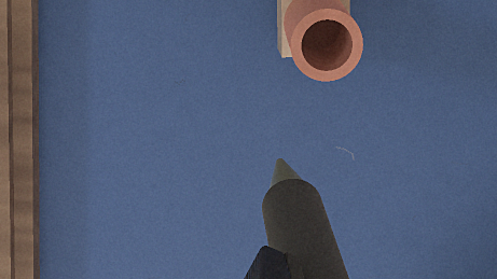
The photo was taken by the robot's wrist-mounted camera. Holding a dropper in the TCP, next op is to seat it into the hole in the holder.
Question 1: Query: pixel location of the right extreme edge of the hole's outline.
(352, 45)

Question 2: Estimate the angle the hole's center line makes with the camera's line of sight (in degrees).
12.2°

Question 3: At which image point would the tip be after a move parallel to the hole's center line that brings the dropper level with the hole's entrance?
(277, 146)

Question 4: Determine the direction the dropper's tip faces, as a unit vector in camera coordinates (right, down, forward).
[-0.09, -0.40, 0.91]

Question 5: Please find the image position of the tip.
(280, 162)

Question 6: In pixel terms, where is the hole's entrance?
(326, 45)

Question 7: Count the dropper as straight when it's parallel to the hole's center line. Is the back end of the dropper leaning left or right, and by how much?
Right, 2.3°

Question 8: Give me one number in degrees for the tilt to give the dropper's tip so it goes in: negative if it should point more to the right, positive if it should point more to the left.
-2.3°

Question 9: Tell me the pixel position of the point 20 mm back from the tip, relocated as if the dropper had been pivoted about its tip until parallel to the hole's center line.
(286, 203)

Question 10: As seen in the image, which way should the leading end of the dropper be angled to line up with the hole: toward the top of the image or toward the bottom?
bottom

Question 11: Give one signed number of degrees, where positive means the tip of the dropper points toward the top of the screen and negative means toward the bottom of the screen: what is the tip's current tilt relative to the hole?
1.9

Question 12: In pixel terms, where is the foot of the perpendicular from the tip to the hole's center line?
(332, 56)

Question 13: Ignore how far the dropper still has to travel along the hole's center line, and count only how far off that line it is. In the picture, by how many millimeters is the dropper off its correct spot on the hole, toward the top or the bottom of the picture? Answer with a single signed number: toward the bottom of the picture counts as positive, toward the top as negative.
+17.8 mm
